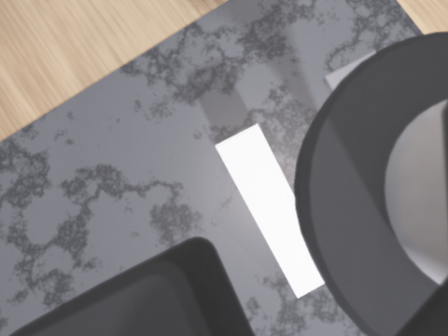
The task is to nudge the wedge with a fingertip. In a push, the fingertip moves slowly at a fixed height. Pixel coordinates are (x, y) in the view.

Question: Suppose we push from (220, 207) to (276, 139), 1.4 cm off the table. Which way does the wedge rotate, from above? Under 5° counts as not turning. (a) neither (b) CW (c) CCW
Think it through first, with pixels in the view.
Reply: In the view, it goes mostly up.
The center of mass is at (267, 192).
The push's line passes left of the center of mass.
Pushing up, left of the center of mass, turns it clockwise.
Answer: b
